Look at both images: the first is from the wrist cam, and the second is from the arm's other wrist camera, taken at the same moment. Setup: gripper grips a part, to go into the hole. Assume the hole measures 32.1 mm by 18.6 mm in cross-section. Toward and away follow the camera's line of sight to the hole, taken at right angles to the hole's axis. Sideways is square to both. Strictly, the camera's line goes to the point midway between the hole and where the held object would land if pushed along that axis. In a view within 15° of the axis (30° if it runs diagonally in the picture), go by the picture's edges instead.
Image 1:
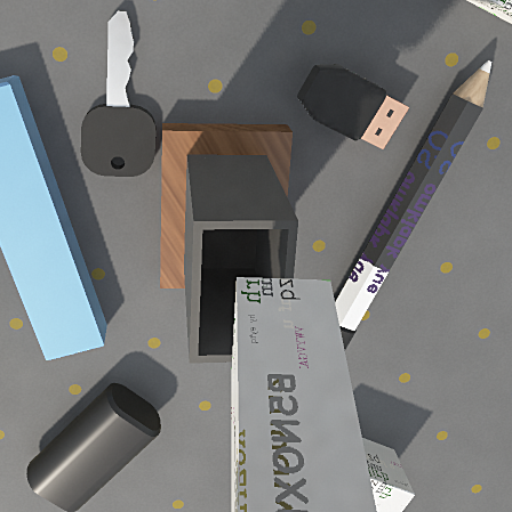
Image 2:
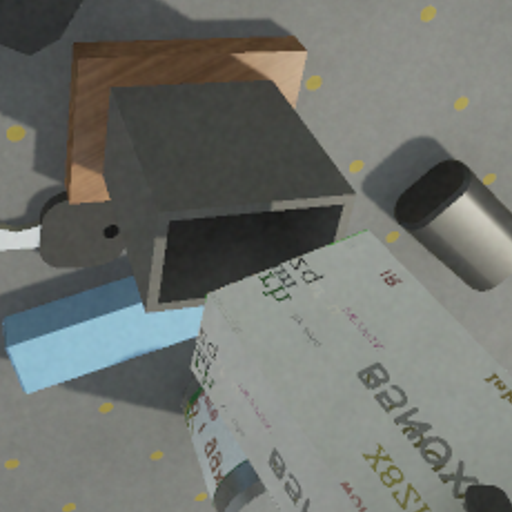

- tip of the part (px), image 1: x=277, y=331
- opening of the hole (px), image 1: x=242, y=294
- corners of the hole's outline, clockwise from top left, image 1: x=202, y=229, x=288, y=229, x=278, y=353, x=198, y=355
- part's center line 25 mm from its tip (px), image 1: x=288, y=468
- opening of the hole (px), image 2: x=251, y=253
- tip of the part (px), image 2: x=280, y=295
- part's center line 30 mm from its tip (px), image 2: x=417, y=470
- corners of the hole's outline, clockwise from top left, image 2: x=169, y=221, x=344, y=204, x=323, y=282, x=157, y=303
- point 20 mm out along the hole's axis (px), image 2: x=296, y=344
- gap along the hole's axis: 15 mm
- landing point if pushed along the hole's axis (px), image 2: x=247, y=232
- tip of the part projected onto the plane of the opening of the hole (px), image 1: x=264, y=288
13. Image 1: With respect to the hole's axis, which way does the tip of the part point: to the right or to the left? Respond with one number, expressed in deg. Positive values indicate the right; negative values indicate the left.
9
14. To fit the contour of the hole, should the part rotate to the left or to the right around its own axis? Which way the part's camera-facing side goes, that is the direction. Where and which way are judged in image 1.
right
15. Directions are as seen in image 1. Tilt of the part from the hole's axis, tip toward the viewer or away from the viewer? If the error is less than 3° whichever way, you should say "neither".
toward
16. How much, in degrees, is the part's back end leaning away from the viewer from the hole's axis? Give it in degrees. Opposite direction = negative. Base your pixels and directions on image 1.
13
